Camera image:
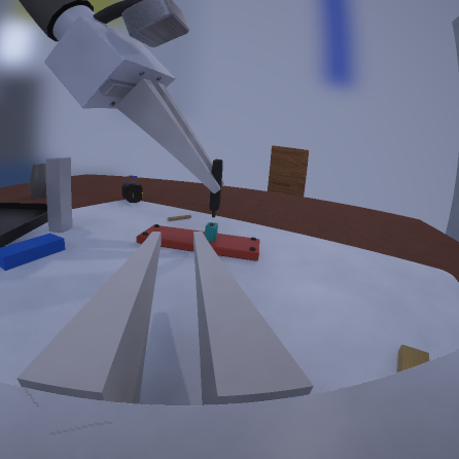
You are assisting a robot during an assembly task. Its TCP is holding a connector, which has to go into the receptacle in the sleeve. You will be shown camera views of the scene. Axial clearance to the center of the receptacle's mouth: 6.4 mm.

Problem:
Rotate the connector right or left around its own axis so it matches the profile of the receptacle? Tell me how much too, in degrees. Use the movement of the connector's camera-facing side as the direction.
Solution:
Hard to tell from this view: somewhere between 12 degrees left and 36 degrees right. I'd look again from closer, or from another side.

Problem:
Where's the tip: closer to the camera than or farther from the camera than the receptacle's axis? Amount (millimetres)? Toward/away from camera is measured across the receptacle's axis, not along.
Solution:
Can't tell exactly from this view: somewhere between 2.0 mm closer and 12.0 mm farther. I'd look again from closer, or from another side.

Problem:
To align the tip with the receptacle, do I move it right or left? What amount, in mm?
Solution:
1.0 mm left

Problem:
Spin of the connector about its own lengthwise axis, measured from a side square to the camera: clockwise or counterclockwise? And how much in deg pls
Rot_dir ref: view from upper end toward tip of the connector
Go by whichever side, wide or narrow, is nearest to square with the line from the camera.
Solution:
Can't tell exactly from this view: probably between 20 degrees clockwise and 28 degrees counterclockwise. A closer look or another angle would help.

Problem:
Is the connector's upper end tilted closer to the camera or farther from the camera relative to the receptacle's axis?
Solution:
closer

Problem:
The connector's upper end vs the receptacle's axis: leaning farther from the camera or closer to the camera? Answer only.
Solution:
closer
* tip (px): (213, 216)
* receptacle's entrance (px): (212, 224)
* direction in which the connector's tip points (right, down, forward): [-0.03, 0.90, 0.43]
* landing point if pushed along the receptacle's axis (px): (213, 223)
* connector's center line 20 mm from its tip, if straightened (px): (215, 192)
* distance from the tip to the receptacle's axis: 3.1 mm
